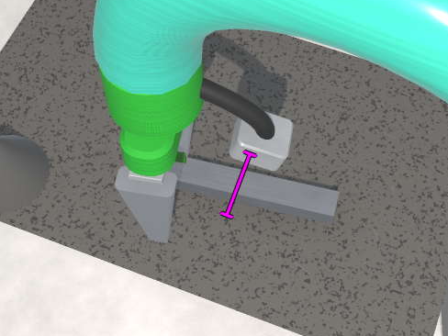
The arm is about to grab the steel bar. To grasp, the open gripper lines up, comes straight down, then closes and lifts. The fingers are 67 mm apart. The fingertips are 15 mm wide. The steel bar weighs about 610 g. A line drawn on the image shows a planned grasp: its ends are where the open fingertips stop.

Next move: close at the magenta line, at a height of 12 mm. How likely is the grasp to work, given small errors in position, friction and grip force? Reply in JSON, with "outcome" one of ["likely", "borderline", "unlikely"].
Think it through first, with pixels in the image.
Open fingertips: (226, 215) and (250, 153)
Way in: clear.
The fingers overlap it by 4 mm from their tips.
Width at the pads: 26 mm
Once gripped, the pads press on it head-on.
Weight: about 610 g
Center of mass: (236, 185), 2 mm horizontally from the middle of where it's gripped
The pads can hold that.
Answer: {"outcome": "likely"}
